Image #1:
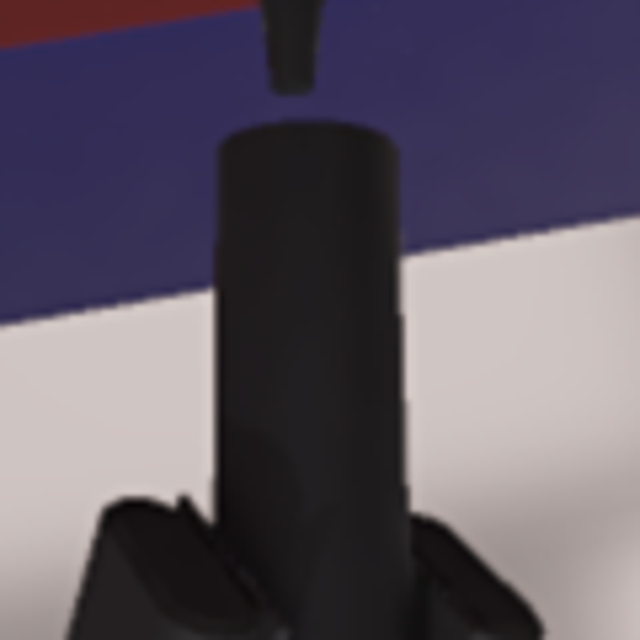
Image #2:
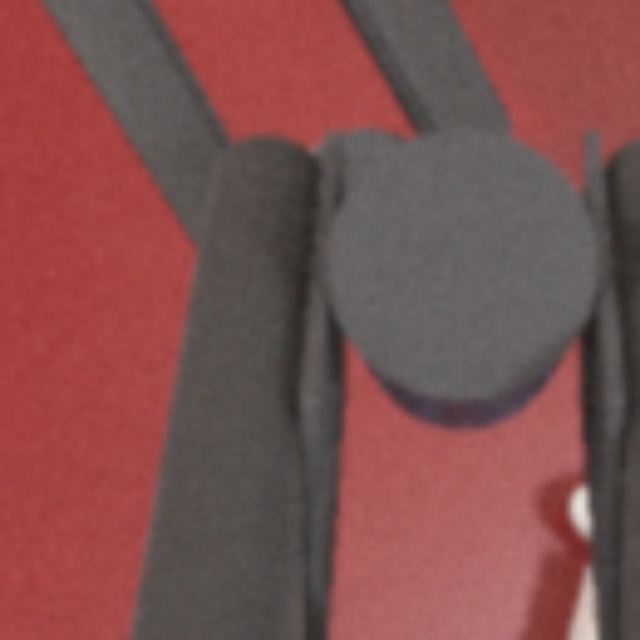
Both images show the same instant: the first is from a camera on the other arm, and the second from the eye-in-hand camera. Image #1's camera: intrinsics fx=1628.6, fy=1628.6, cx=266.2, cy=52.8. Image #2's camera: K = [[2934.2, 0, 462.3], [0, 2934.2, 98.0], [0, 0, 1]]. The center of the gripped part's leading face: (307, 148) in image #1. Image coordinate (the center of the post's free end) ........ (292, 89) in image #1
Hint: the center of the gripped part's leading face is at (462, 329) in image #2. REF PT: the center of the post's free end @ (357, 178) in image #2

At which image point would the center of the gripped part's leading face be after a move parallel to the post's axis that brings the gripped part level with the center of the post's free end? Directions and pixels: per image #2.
(462, 329)
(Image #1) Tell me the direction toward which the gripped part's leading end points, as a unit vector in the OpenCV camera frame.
[0.00, -0.93, 0.36]
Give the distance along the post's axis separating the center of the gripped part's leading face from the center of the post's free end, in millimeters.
0.2 mm
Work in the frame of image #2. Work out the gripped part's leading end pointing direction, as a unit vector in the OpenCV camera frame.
[0.00, 0.14, 0.99]
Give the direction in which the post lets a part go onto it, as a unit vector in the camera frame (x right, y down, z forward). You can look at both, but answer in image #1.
[0.00, -0.93, 0.36]
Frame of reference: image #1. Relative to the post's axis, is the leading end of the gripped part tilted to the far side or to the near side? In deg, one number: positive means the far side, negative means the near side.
0
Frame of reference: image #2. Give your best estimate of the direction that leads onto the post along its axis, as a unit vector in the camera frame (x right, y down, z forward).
[0.00, 0.14, 0.99]
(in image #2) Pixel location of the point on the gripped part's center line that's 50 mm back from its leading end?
(462, 270)
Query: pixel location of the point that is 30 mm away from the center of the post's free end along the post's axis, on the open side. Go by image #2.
(340, 122)
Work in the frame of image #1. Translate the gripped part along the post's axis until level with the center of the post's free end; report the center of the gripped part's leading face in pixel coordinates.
(307, 146)
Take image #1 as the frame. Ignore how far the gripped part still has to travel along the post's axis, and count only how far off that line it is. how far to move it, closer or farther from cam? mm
closer, 13.2 mm
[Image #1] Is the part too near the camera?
No
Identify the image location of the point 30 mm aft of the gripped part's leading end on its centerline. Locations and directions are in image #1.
(311, 543)
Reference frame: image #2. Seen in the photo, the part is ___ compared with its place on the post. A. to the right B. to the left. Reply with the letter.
A
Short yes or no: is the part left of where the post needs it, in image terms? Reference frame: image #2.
No
